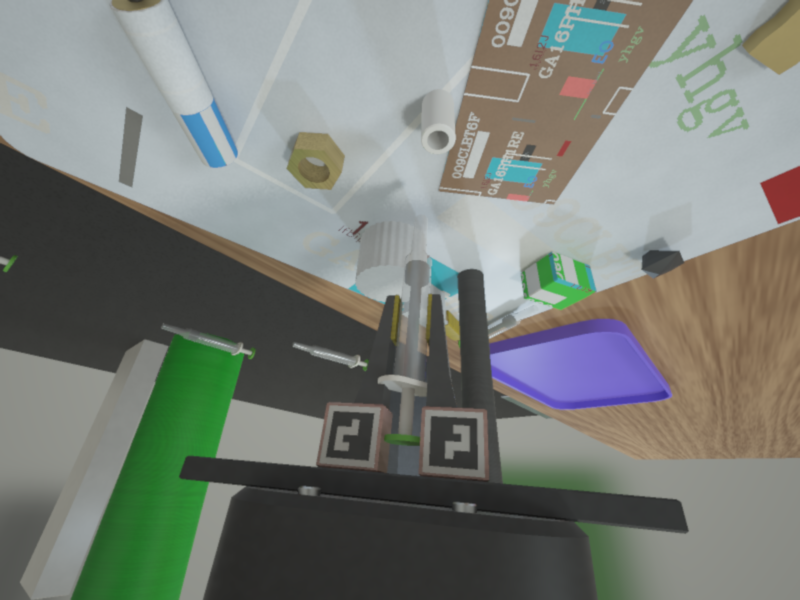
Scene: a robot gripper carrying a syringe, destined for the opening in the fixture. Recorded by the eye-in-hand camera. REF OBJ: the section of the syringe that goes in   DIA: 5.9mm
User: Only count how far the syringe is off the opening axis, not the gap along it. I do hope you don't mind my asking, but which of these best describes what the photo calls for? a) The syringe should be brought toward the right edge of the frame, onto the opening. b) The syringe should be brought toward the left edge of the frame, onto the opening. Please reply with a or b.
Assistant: a
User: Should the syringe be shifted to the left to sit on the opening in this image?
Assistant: No
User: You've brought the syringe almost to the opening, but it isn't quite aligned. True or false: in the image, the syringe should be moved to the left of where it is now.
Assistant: False
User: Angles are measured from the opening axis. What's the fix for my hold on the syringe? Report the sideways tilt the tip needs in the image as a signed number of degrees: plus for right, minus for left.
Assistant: -2.2°
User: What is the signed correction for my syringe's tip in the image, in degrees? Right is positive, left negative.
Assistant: -2.2°
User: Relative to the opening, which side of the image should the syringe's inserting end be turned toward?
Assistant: Left
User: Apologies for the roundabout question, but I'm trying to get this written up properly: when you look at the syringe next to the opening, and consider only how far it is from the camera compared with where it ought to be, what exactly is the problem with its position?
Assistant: It's too far from the camera
